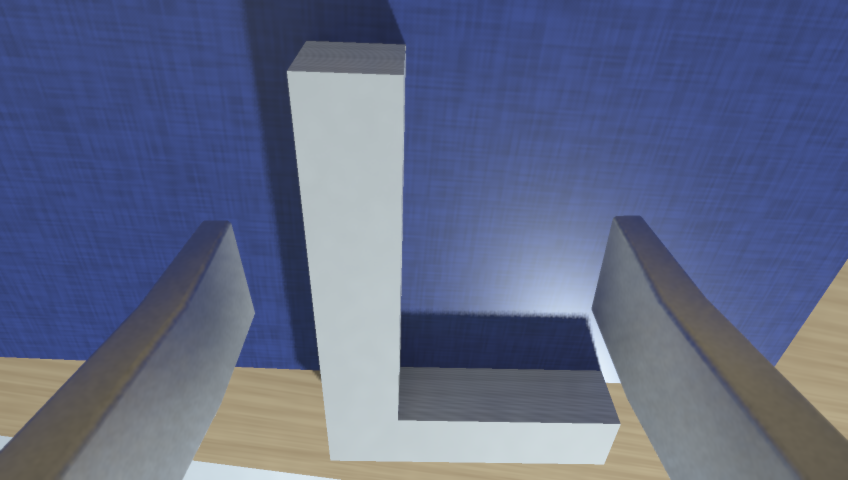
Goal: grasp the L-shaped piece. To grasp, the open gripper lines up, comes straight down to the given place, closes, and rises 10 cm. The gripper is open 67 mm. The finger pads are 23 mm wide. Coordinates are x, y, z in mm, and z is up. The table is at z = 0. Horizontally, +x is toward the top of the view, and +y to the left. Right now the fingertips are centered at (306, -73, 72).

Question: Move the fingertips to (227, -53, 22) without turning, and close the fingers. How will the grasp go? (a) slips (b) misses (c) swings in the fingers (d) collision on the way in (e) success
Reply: e

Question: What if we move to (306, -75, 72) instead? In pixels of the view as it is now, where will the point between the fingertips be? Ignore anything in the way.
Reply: (437, 268)

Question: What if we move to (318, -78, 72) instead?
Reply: (454, 214)

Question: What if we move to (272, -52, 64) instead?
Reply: (336, 361)

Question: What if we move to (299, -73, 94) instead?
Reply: (423, 384)
